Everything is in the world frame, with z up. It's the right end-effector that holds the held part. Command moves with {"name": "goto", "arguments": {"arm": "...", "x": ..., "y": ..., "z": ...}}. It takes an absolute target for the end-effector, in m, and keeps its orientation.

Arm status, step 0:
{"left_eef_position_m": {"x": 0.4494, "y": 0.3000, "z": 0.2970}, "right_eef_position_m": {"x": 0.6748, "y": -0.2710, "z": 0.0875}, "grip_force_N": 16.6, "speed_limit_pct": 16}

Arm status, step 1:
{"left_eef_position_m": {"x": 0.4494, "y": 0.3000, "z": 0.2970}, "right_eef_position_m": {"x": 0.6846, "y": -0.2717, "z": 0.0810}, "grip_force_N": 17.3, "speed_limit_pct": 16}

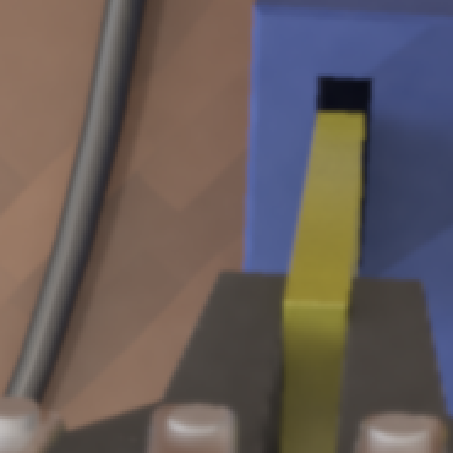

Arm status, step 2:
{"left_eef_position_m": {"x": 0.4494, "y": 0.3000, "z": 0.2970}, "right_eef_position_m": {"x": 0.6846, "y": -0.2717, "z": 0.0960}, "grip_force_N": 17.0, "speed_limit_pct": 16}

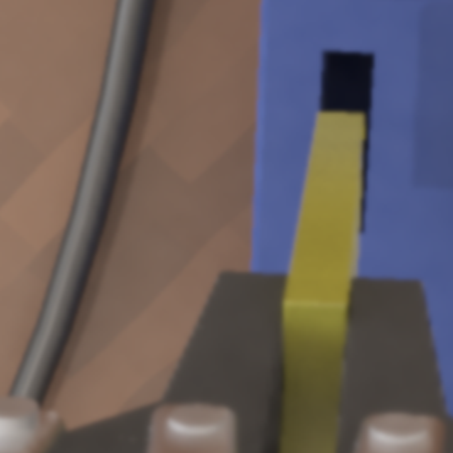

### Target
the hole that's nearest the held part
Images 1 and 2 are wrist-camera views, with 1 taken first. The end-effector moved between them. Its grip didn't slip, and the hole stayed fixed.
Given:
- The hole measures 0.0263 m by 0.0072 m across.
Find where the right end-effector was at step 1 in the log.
{"x": 0.6846, "y": -0.2717, "z": 0.0810}

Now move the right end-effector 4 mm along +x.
{"name": "goto", "arguments": {"arm": "right", "x": 0.6886, "y": -0.2717, "z": 0.0960}}

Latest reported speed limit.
16%
